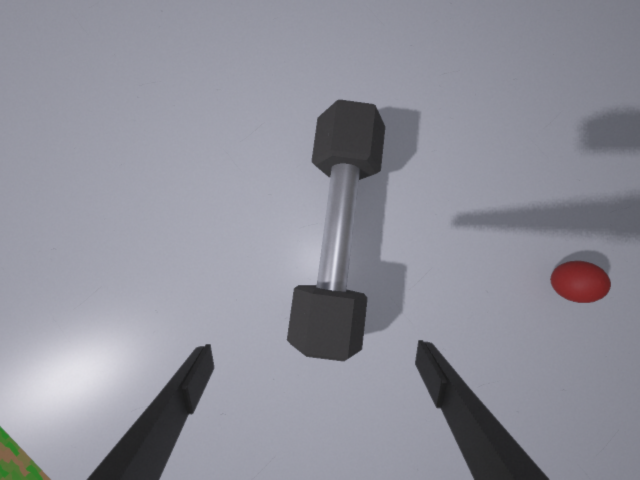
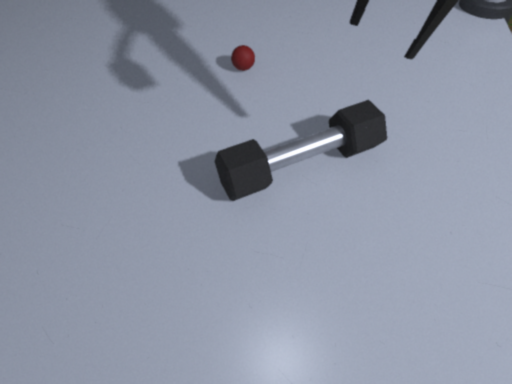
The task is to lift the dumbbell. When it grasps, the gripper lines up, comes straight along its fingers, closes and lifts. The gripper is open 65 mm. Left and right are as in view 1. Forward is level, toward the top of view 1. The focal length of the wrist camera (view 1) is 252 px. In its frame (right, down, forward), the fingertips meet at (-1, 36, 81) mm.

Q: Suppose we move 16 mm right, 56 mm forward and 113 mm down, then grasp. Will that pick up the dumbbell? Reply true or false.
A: false

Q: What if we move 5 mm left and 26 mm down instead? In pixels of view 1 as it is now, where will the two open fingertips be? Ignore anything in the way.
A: (226, 334) and (380, 332)

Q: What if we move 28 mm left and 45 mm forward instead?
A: (136, 215) and (329, 214)

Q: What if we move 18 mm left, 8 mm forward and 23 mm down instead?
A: (192, 315) and (350, 312)

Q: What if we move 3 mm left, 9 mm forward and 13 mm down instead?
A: (219, 320) and (393, 317)
